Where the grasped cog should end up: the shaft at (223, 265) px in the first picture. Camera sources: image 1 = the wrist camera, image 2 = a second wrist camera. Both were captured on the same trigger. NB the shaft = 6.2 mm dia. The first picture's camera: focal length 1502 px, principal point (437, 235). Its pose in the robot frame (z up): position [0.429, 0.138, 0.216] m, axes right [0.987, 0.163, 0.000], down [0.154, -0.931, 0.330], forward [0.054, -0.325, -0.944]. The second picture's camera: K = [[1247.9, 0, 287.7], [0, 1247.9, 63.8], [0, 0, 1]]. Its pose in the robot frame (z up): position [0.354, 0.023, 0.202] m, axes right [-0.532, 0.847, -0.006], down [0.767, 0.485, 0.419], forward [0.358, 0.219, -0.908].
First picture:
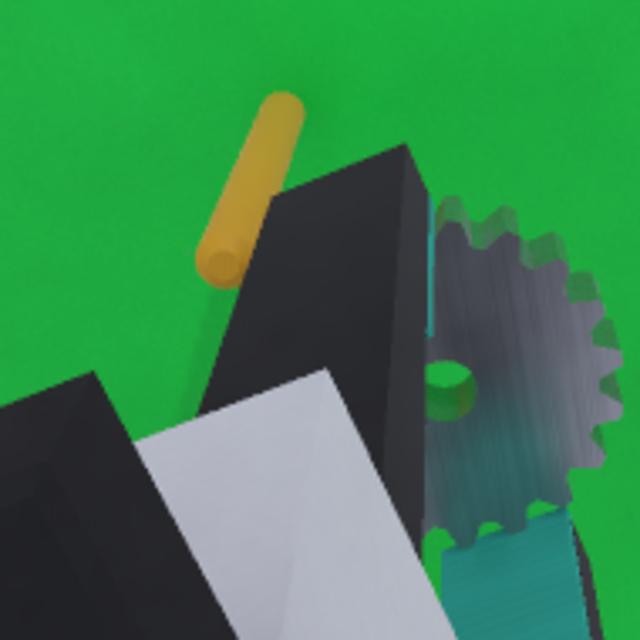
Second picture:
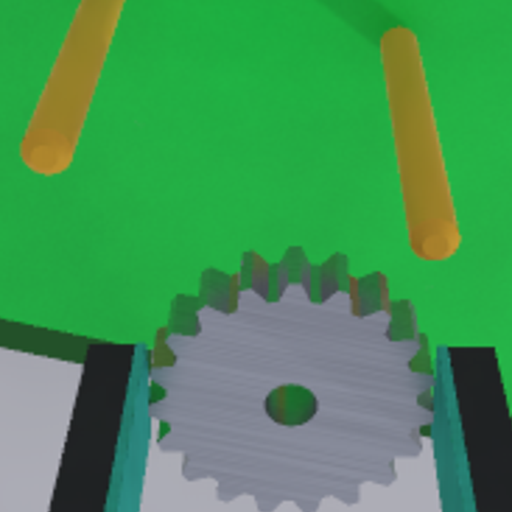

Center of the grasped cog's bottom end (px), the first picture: (444, 358)
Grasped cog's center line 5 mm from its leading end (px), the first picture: (444, 378)
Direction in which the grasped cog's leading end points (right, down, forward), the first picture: [0.00, -0.33, 0.94]
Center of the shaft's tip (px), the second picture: (435, 246)
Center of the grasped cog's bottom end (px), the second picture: (291, 363)
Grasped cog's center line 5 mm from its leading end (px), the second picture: (291, 388)
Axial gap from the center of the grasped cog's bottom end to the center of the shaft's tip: 1 mm
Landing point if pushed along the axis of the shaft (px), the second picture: (291, 357)
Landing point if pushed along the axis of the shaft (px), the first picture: (444, 353)
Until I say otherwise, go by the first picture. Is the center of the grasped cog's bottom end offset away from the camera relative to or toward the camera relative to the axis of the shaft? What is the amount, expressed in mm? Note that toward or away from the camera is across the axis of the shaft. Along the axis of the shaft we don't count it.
Away, 6 mm
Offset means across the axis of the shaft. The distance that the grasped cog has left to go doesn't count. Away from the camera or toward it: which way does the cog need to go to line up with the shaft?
toward
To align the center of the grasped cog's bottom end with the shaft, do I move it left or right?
Left
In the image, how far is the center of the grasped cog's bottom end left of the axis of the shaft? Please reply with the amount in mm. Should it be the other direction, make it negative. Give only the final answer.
-24
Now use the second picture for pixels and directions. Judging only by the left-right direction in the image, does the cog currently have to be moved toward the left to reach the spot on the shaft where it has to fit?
No
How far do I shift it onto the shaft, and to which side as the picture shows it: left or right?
19 mm to the right
